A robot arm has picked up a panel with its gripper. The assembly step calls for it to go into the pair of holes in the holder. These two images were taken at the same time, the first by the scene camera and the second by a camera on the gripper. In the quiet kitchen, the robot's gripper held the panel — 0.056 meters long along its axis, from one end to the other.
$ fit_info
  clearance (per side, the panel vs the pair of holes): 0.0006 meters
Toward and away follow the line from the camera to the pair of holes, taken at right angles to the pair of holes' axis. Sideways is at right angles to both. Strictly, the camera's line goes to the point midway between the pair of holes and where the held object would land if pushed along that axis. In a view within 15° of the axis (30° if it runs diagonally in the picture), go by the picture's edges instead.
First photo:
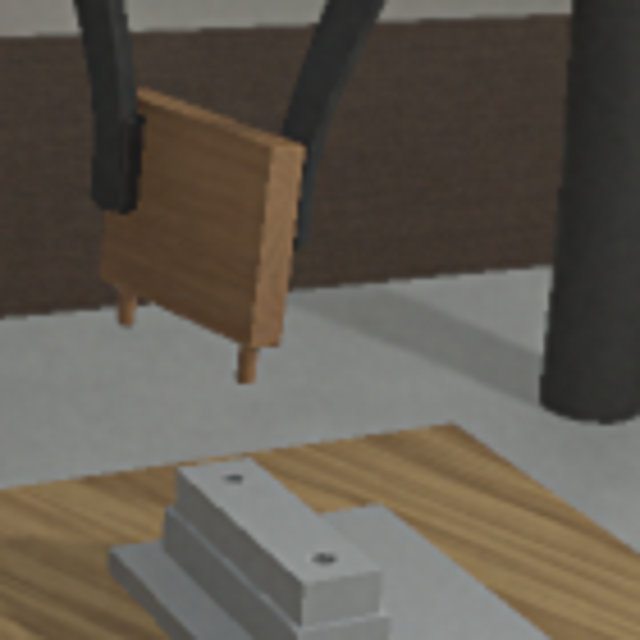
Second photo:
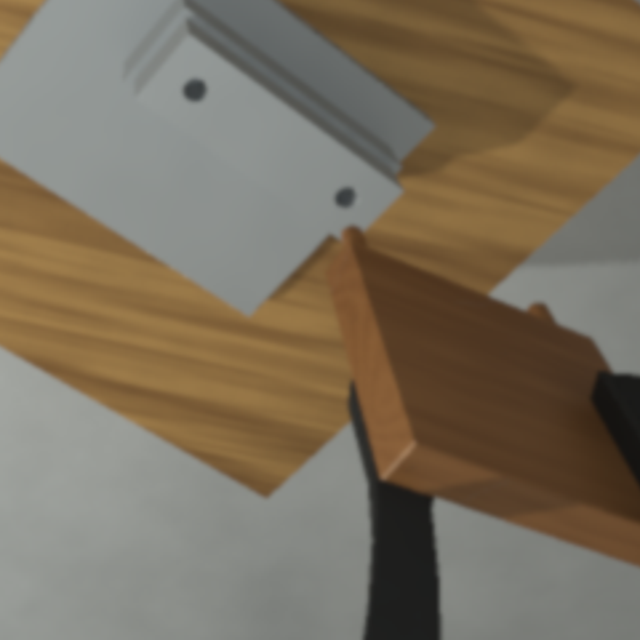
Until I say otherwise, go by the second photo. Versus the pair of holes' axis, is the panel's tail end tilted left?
yes
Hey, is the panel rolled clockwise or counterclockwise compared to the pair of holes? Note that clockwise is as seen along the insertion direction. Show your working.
Across its leading end, its midline runs from (440, 278) to (451, 264)
Matched to the pair of holes, that would run from (438, 277) to (453, 265)
So it's rolled about 12° counterclockwise
Final answer: counterclockwise
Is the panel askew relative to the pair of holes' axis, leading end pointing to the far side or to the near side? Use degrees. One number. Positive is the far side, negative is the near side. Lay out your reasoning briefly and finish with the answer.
Leading end at (446, 271)
50 mm back along its center line: (542, 482)
If it were straight, that would be at (555, 462)
The difference has a component of 15.4 px to the far side
At about 4.52 px/mm, that's 15.4 / 4.52 = 3.4 mm
Its tail end leans asin(3.4 / 50) = 4° that way, so its leading end points to the near side
Final answer: -4
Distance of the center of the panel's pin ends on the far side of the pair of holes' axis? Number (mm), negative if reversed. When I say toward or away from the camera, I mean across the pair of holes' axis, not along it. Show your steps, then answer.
The second photo: leading end at (446, 271), pair of holes at (273, 145)
The first photo: leading end at (183, 352), pair of holes at (275, 516)
Let g be the gap along the axis, d the offset away from the second photo's camera, and s the offset to the right in the second photo
s ≈ 23.1 mm
In the second photo it looks 36.3 mm out along the axis: 0.49 g + 0.87 d - 0.1 s = 36.3
In the first photo it looks 37.6 mm out along the axis: 0.91 g + 0.41 d - 0.01 s = 37.6
Solving: g = 28.9 mm, d = 28.1 mm
Final answer: +28.1
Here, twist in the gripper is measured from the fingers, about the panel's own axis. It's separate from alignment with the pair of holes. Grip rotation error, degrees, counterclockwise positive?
-26°
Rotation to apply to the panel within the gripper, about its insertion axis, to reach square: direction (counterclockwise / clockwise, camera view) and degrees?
counterclockwise, 26°
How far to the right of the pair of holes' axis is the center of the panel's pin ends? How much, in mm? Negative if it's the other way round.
+23.1
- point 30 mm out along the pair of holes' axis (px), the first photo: (282, 396)
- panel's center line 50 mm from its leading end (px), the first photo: (204, 143)
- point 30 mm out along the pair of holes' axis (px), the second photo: (296, 214)
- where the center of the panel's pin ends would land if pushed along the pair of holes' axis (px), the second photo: (405, 200)
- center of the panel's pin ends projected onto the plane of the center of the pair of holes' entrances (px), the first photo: (179, 464)
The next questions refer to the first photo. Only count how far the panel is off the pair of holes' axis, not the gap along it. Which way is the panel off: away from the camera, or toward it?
away
